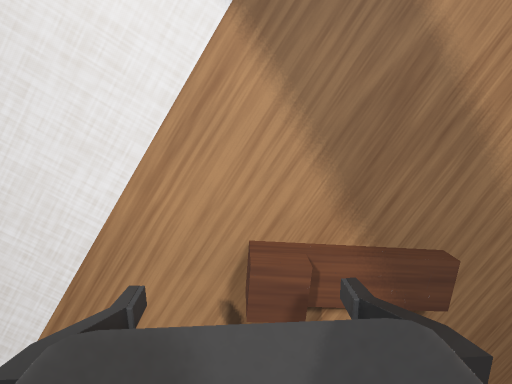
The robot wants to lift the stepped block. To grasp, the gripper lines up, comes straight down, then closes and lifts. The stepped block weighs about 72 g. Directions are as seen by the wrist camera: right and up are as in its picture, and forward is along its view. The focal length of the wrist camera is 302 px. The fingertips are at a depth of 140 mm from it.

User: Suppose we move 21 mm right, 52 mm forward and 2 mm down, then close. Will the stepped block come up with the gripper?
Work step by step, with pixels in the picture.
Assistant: Open fingertips: (209, 270) and (350, 265)
Their height above the table: 21 mm
Way in: clear.
The fingers overlap it by 15 mm from their tips.
Width at the pads: 36 mm
Once gripped, the pads press on it about 5° from head-on.
Weight: about 72 g
Center of mass: (335, 278), 43 mm horizontally from the middle of where it's gripped
The pads can hold that.
Answer: Yes
